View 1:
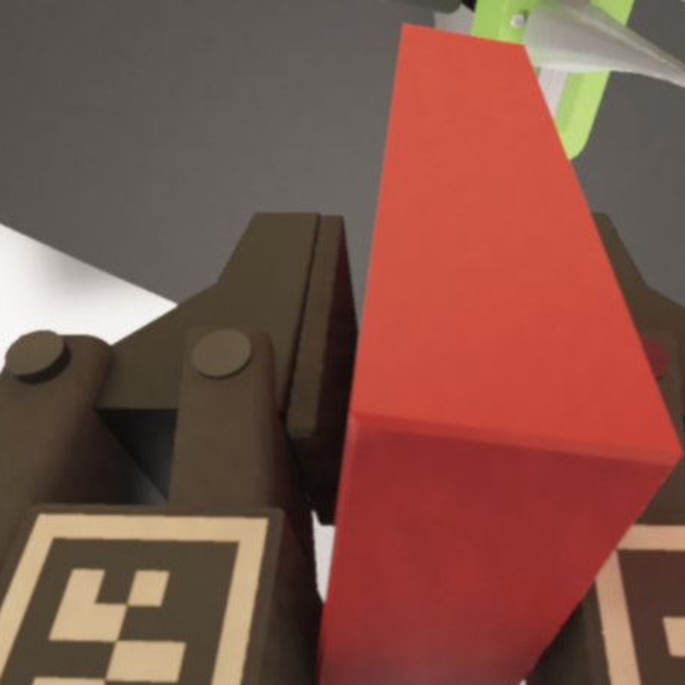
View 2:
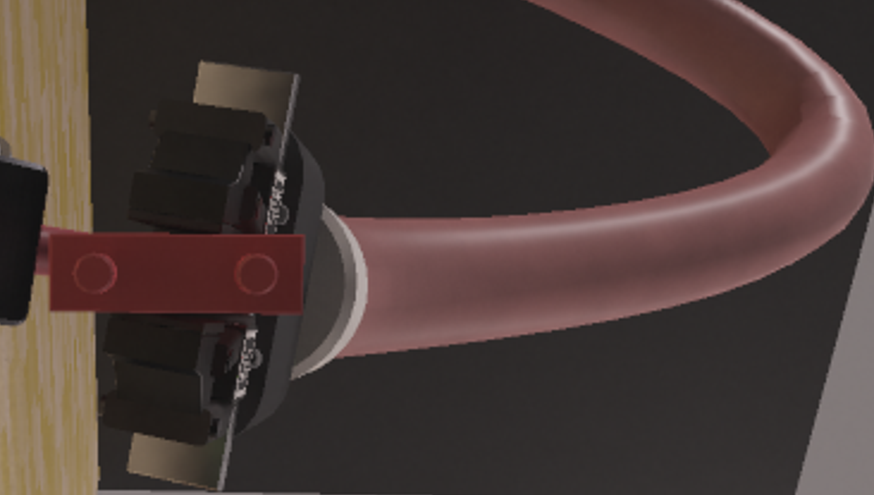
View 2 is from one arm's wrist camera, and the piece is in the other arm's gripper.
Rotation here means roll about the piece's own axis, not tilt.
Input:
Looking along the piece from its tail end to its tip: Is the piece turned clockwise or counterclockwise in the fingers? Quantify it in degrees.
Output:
clockwise, 10°
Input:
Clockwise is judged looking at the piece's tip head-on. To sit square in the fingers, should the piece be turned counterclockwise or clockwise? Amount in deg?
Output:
clockwise, 10°
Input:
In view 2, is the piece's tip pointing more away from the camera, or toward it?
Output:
toward
